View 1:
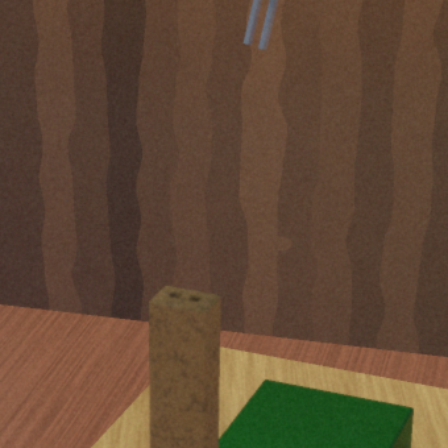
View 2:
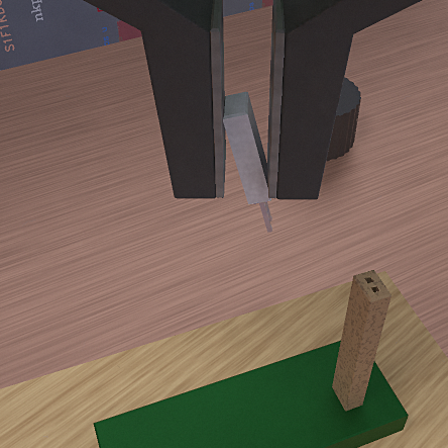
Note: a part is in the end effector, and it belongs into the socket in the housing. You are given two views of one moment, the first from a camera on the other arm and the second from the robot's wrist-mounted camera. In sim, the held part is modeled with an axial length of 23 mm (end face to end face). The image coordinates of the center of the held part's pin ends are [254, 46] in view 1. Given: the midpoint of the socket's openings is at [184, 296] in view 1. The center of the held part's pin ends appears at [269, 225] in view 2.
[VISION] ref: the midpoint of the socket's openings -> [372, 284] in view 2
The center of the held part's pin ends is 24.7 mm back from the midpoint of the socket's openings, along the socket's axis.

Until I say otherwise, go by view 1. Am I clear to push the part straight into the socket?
Not yet. Tilt the part's rear end 12 degrees to the left and 8 degrees nearer to the camera, pivoting on its leading end. Turn it 22 degrees anticlockwise, as seen from its rear end. Move the part 8.1 mm to the left and 21.8 mm nearer to the camera. Then slide it straight in.
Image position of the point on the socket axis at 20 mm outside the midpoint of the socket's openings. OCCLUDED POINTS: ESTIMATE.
[185, 135]
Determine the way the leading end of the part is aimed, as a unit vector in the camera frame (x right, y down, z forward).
[-0.23, 0.94, 0.26]
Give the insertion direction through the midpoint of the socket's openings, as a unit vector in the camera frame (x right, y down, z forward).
[-0.01, 0.92, 0.40]
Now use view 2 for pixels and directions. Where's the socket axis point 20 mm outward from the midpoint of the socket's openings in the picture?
[389, 210]
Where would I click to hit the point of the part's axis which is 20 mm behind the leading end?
[239, 120]
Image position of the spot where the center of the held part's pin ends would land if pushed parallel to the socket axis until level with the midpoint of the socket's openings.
[265, 318]
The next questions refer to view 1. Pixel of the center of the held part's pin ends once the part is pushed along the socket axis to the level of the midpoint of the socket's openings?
[250, 228]
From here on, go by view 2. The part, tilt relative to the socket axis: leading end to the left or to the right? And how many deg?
Right, 15 degrees
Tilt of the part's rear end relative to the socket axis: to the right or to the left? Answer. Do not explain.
Left
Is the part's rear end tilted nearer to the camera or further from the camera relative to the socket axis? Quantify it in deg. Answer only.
Further, 1 degree
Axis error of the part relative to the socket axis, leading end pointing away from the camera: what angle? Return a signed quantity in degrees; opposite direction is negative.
-1
